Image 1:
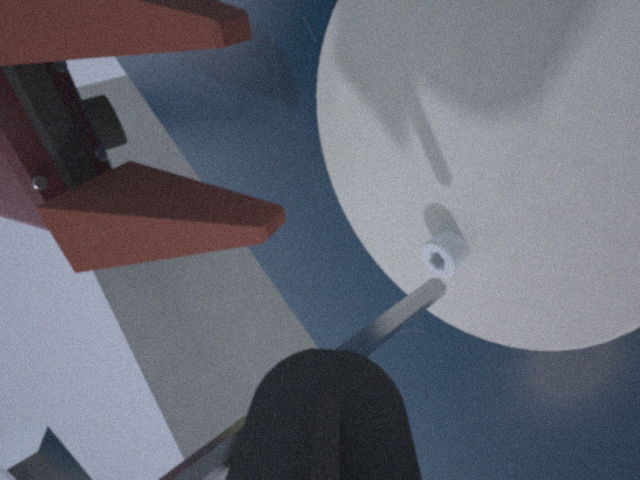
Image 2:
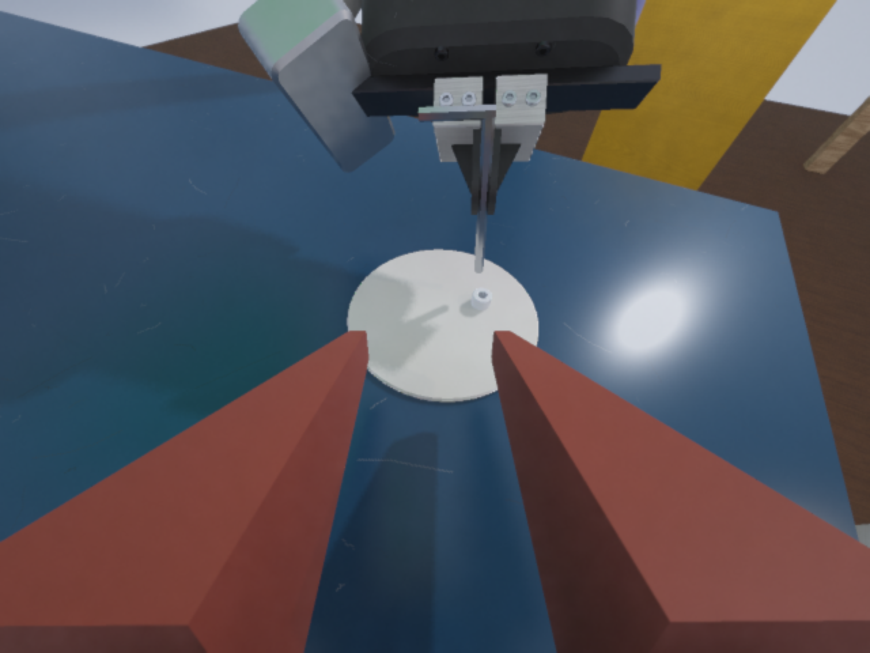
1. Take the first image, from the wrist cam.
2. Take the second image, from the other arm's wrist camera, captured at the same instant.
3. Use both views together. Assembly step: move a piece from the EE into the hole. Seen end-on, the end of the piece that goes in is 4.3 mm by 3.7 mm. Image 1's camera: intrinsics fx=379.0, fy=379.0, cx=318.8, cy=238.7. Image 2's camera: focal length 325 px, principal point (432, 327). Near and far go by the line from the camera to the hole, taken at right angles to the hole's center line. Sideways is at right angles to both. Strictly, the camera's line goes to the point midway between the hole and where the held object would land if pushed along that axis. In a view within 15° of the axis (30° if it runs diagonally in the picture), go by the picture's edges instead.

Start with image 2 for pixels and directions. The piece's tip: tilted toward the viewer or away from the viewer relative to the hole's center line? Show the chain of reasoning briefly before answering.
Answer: If it were straight, the piece would be seen about 47° from end-on
It's seen about 51° from end-on
Its rear end leans 51 - 47 = 4° away from the viewer, so its tip points toward the viewer
So: toward

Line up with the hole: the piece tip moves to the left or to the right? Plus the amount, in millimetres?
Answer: 4.1 mm right

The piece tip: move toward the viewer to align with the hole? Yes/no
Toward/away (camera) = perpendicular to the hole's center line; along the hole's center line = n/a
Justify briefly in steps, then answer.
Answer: Image 2: tip at (478, 271), hole at (482, 294)
Image 1: tip at (439, 285), hole at (436, 260)
Let g be the gap along the axis, d the offset away from image 2's camera, and s the offset to the right in image 2
s ≈ -4.1 mm
In image 2 it looks 10.3 mm out along the axis: 0.69 g + 0.73 d + 0.01 s = 10.3
In image 1 it looks 2.6 mm out along the axis: 0.79 g - 0.23 d + 0.56 s = 2.6
Solving: g = 8.1 mm, d = 6.5 mm
So: yes

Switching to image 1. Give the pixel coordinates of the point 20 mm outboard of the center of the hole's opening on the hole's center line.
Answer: (372, 303)

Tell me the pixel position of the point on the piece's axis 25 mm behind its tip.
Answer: (353, 351)

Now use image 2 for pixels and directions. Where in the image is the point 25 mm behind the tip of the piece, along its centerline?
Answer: (481, 223)

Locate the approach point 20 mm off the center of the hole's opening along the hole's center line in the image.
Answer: (489, 263)

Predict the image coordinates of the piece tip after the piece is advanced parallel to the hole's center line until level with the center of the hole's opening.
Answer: (476, 283)

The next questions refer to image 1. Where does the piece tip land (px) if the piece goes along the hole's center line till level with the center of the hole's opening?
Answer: (464, 267)
